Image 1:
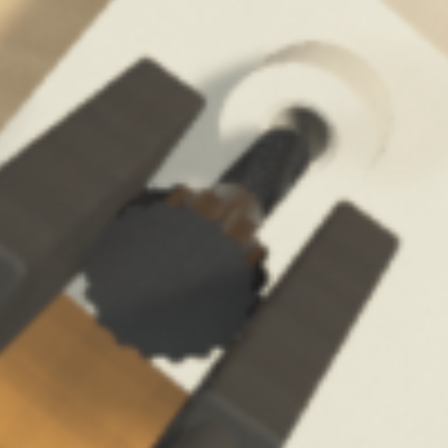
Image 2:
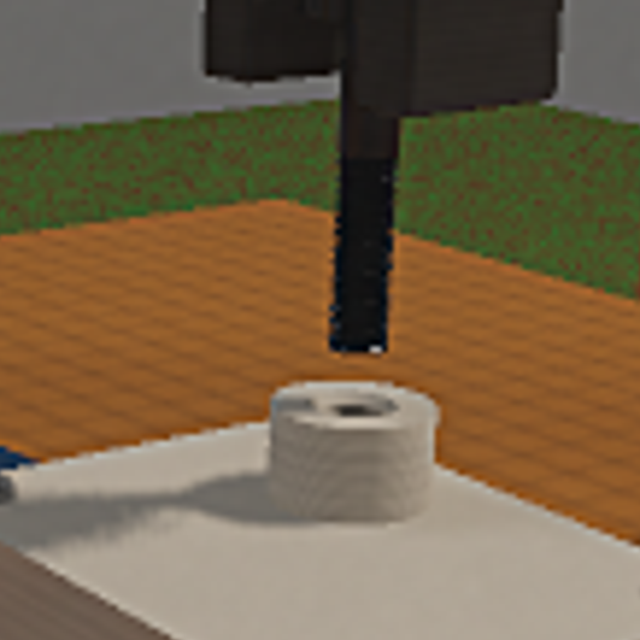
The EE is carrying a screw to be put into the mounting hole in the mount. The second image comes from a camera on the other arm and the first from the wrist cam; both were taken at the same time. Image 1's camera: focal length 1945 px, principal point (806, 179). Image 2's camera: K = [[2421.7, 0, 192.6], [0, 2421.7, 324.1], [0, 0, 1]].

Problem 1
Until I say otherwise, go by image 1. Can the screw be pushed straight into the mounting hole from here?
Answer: Yes. It's lined up and straight, so guide it straight in.
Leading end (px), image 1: (283, 153)
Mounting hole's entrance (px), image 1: (296, 138)
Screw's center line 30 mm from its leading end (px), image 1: (193, 255)
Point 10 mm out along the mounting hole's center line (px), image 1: (271, 167)
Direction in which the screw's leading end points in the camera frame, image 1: [0.00, -0.30, 0.95]
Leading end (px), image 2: (357, 348)
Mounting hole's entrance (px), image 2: (353, 404)
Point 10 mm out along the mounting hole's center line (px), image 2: (359, 303)
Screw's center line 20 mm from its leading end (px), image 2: (369, 141)
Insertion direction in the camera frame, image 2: [-0.04, 0.96, 0.26]
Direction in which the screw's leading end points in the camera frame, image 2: [-0.03, 0.97, 0.26]
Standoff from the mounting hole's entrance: 5.6 mm
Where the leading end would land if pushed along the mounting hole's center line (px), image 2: (354, 404)
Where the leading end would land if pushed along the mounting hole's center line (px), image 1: (297, 137)
